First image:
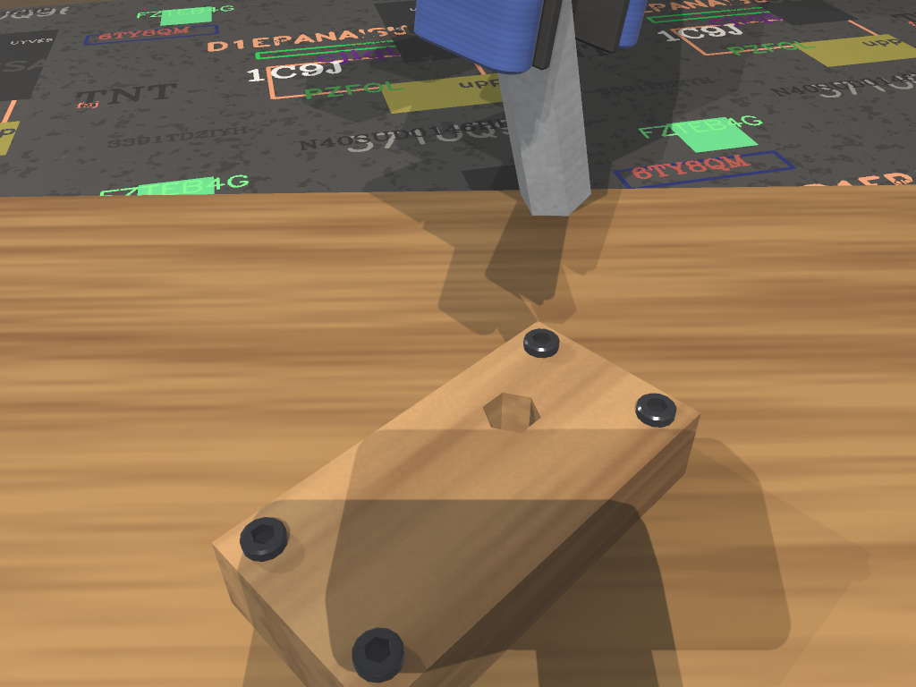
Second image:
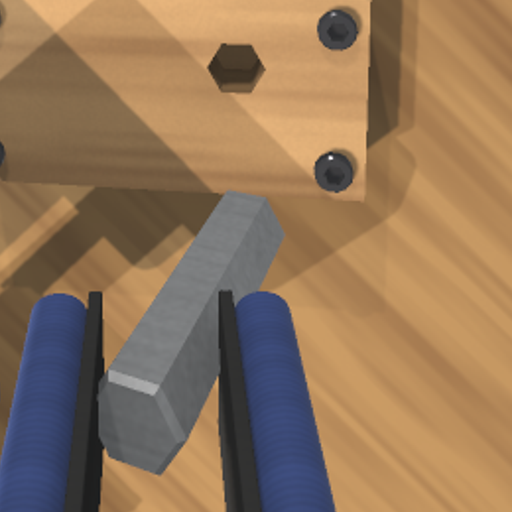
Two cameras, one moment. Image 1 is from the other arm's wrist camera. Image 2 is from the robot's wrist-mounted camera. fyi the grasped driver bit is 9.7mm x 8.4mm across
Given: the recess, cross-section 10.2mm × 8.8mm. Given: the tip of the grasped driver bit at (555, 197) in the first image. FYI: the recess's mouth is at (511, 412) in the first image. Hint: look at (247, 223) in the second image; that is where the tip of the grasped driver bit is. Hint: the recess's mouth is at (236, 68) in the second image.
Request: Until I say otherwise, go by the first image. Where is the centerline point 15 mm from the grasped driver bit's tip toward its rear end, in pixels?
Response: (542, 104)
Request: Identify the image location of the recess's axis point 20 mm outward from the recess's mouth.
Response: (516, 320)
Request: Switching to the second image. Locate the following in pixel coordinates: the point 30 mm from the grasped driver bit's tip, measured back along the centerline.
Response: (149, 396)
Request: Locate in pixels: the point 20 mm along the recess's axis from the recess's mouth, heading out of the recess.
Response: (233, 116)
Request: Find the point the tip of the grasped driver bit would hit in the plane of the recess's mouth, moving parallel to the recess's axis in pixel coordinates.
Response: (249, 91)
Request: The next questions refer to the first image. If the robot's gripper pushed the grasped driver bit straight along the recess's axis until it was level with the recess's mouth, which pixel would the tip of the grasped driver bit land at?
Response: (538, 416)
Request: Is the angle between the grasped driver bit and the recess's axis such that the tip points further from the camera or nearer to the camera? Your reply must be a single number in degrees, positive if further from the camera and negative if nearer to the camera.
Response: 13
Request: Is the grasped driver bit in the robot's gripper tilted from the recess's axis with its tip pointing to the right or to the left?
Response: Right
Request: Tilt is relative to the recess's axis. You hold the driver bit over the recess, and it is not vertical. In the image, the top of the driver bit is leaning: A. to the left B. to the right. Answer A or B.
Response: A
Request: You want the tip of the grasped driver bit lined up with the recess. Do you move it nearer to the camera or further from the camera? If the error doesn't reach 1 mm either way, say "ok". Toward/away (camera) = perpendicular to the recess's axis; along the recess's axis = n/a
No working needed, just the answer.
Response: ok
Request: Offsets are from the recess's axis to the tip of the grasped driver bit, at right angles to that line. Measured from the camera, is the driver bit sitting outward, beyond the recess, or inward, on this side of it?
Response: Inward
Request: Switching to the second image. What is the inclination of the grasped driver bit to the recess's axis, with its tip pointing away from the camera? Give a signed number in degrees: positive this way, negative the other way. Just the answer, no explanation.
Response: 0
